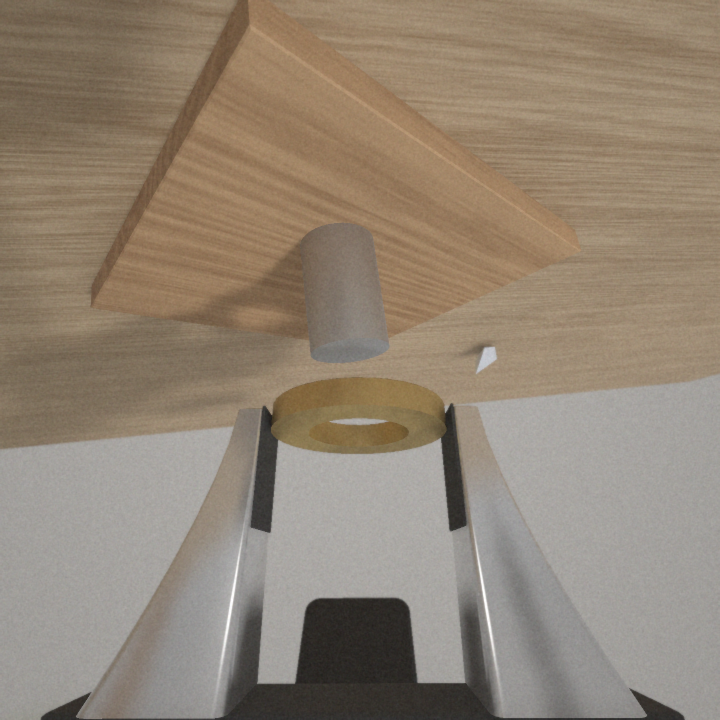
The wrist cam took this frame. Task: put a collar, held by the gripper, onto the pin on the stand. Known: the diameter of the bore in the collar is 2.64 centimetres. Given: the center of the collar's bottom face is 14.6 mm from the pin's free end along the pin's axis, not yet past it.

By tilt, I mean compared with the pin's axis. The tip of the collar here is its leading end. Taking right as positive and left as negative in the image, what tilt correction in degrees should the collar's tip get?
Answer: -6.5°
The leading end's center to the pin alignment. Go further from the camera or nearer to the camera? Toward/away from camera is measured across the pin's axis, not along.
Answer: nearer
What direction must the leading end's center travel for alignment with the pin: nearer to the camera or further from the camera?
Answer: nearer
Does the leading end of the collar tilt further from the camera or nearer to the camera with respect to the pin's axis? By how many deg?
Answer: further, 10.2°
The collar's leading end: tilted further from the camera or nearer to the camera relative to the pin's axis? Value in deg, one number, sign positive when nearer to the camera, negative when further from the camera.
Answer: -10.2
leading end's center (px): (358, 410)
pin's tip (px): (350, 351)
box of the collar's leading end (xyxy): [273, 376, 443, 433]
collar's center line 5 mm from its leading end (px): (358, 428)
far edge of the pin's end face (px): (351, 362)
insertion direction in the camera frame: [-0.12, -0.95, 0.27]
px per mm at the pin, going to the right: 3.8
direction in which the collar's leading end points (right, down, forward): [-0.01, -0.90, 0.44]
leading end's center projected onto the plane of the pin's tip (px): (352, 359)
